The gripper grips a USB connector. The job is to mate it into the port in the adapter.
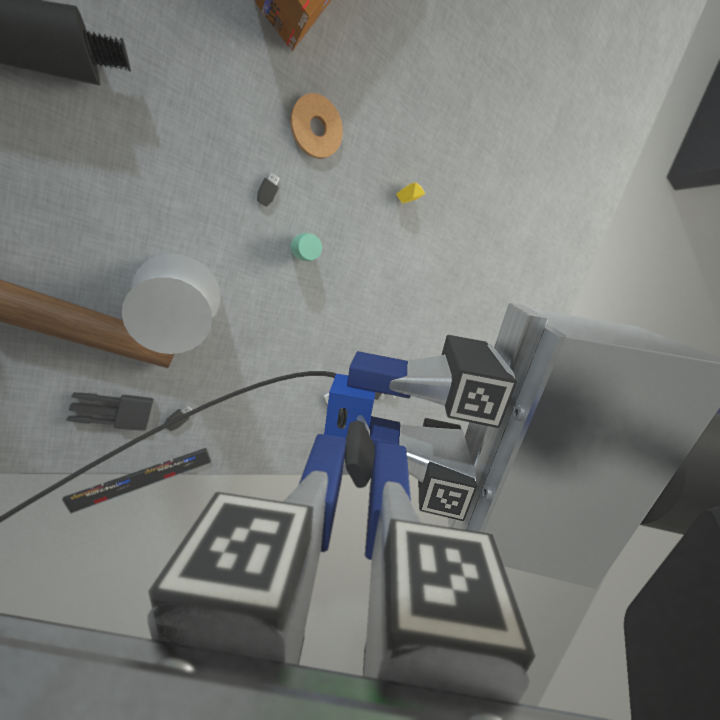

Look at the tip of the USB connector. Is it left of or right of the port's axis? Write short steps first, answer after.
Tip at (363, 424), port at (342, 418)
Gap along the axis ≈ 1.4 mm
Pushed straight in, it lands at (363, 422)
Its miss has a component of 21.9 px right
Scale that way ≈ 2.76 px/mm
Offset = 21.9 / 2.76 = 7.9 mm
=> right
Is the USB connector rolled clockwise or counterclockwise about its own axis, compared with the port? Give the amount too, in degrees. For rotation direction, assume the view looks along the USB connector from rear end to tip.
counterclockwise, 32°
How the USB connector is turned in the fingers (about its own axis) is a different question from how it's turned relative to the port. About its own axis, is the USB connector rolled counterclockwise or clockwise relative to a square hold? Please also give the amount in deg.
counterclockwise, 30°
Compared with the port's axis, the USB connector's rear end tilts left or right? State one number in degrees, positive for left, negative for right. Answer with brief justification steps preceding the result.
Tip at (363, 424)
20 mm back along its center line: (358, 462)
If it were straight, that would be at (358, 462)
The difference has a component of 0.0 px right
At about 3.37 px/mm, that's 0.0 / 3.37 = 0.0 mm
Its rear end leans asin(0.0 / 20) = 0° that way
=> 0
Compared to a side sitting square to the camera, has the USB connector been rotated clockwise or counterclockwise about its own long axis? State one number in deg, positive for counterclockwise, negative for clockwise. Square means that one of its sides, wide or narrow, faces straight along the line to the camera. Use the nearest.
+30
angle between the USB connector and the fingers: 0°
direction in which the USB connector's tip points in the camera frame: [0.09, -0.37, 0.93]
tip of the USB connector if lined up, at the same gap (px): (341, 420)
